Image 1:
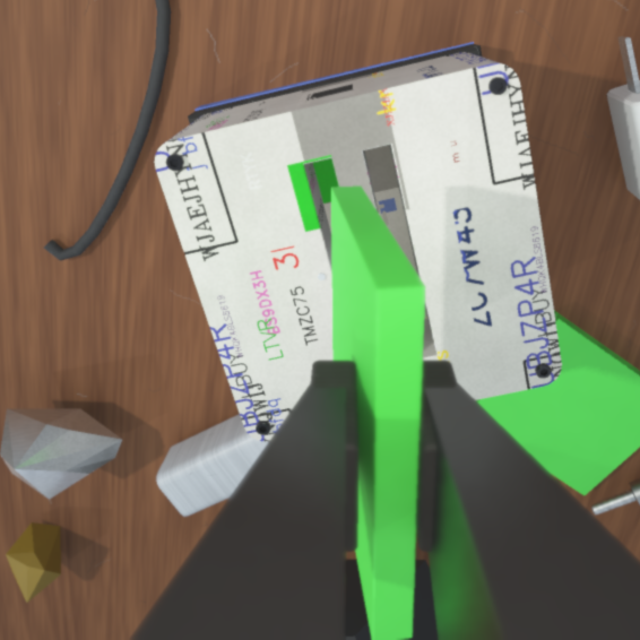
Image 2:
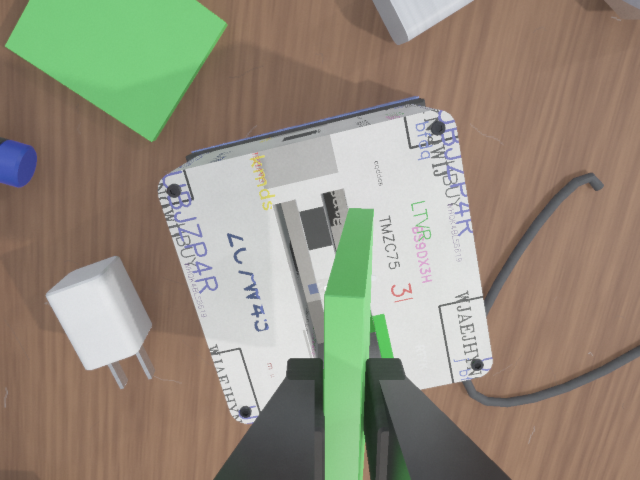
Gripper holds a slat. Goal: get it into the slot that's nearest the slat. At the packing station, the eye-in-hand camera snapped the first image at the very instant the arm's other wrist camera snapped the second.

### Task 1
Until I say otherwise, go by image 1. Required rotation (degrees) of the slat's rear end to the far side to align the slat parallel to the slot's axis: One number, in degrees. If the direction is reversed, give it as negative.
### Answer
1

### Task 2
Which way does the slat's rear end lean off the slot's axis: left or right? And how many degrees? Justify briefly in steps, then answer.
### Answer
Leading end at [346, 314]
50 mm back along its center line: [391, 463]
If it were straight, that would be at [346, 471]
The difference has a component of 44.2 px right
At about 6.59 px/mm, that's 44.2 / 6.59 = 6.7 mm
Its rear end leans asin(6.7 / 50) = 8° that way, so its leading end points left
So: 8° right

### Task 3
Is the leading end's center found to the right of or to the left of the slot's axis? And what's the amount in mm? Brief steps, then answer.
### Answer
Leading end at [346, 314], slot at [346, 271]
Gap along the axis ≈ 24.0 mm
Pushed straight in, it lands at [346, 272]
Its miss has a component of 0.2 px right
Scale that way ≈ 3.74 px/mm
Offset = 0.2 / 3.74 = 0.1 mm
So: 0.1 mm right

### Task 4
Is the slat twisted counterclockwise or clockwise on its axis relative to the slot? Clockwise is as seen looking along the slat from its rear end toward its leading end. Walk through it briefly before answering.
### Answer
Across its leading end, its midline runs from [332, 315] to [360, 314]
Matched to the slot, that would run from [332, 318] to [359, 311]
So it's rolled about 13° clockwise
So: Clockwise

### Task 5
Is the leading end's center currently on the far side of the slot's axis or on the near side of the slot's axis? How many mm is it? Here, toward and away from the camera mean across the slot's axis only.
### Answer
0.3 mm to the far side
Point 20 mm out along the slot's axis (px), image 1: [346, 305]
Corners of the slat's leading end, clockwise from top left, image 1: [331, 186], [360, 185], [359, 427], [333, 429]
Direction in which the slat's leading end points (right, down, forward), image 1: [-0.14, -0.28, 0.95]
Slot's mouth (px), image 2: [352, 282]
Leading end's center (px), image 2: [358, 313]
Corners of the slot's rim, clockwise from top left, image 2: [320, 193], [343, 188], [382, 361], [361, 366]
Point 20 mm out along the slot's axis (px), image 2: [357, 308]
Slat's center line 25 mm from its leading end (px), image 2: [352, 363]
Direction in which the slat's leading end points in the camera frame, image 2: [0.14, -0.30, 0.94]
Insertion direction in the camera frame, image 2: [0.00, -0.28, 0.96]
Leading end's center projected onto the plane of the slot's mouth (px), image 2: [352, 281]
